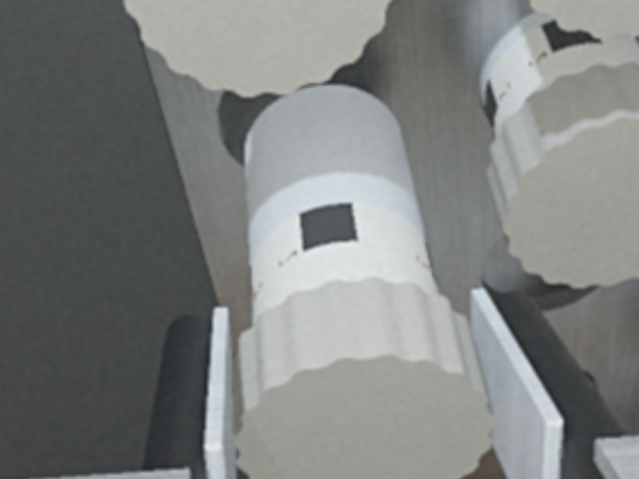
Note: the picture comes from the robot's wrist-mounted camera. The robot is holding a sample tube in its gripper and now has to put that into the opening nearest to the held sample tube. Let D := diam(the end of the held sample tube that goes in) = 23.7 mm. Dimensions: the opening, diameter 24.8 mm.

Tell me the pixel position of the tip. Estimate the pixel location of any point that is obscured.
[323, 149]
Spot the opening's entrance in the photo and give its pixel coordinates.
[296, 119]
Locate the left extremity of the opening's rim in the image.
[218, 129]
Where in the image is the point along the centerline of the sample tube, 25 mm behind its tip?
[338, 261]
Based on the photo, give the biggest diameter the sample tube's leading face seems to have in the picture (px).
141 px
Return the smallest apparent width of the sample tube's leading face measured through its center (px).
115 px
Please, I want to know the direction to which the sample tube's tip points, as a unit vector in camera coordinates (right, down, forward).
[-0.05, -0.73, 0.68]
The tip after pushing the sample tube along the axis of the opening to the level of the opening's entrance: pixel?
[318, 117]
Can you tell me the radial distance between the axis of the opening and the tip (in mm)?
4 mm
